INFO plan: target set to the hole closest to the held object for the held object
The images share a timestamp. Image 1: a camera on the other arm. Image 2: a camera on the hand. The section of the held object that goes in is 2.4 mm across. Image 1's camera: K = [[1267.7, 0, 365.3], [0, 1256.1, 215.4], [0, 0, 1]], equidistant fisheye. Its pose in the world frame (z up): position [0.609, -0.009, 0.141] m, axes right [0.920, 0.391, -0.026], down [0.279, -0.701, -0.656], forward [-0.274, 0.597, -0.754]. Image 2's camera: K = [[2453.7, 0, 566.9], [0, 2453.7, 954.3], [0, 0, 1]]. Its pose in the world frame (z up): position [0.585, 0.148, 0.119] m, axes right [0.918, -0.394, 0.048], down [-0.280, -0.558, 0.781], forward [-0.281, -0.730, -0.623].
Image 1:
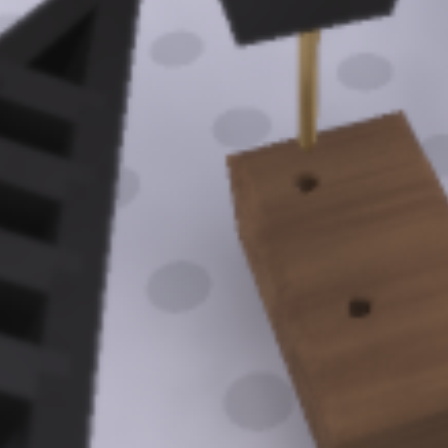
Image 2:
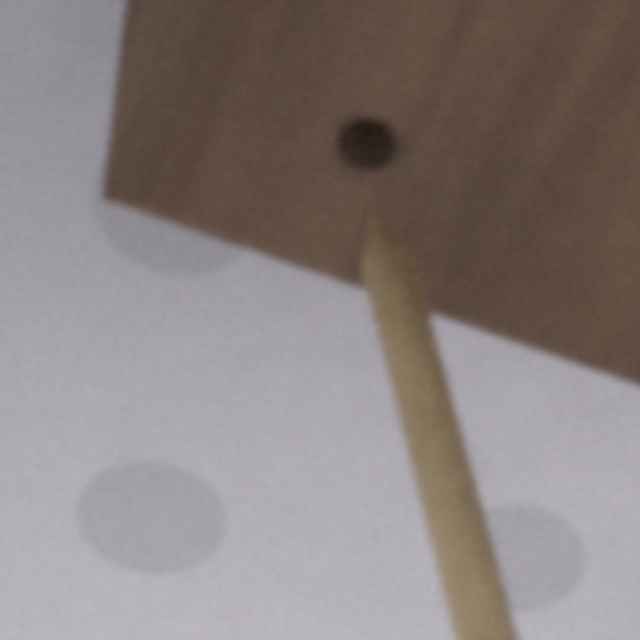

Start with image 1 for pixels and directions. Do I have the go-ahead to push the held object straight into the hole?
Not yet. Swing the held object's back end 3° to the left and 9° away from the viewer, pivoting on its tip. Then push it straight in.
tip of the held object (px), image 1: (307, 154)
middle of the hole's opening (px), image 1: (305, 182)
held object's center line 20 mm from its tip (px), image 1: (308, 55)
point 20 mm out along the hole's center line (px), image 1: (296, 69)
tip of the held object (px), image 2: (375, 216)
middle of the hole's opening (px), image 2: (367, 151)
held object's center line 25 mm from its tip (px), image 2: (481, 620)
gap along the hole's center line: 5.4 mm
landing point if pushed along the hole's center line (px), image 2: (375, 146)
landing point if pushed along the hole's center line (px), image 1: (309, 182)

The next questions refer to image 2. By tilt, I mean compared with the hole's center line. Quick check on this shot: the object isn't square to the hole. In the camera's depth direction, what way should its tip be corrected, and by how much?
Away from the camera, 3°

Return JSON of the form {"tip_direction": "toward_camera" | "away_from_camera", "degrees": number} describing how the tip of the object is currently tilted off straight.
{"tip_direction": "toward_camera", "degrees": 3}

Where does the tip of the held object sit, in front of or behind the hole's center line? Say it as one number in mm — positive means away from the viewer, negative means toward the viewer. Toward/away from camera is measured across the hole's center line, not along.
-0.3
